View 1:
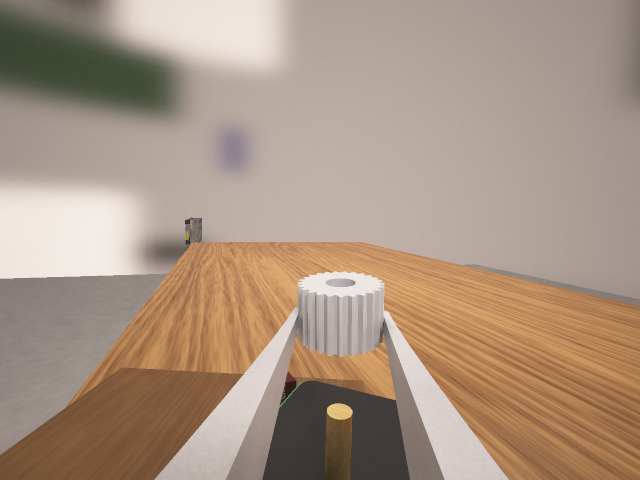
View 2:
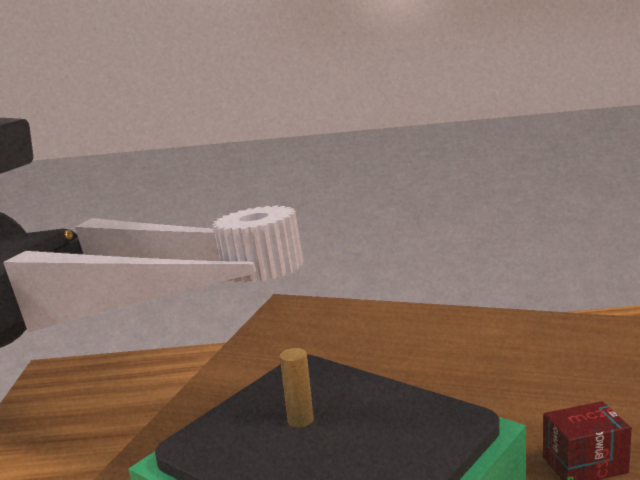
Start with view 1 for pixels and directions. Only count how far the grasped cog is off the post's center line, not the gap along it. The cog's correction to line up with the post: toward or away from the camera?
Away
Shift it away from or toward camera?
Away
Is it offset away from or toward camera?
Toward
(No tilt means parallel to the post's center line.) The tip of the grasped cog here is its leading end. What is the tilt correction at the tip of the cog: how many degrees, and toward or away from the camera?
4° toward the camera
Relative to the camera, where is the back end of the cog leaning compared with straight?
Toward the camera
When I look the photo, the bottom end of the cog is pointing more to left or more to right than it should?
right
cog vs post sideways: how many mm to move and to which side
0.8 mm, right
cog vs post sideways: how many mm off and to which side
0.8 mm, left
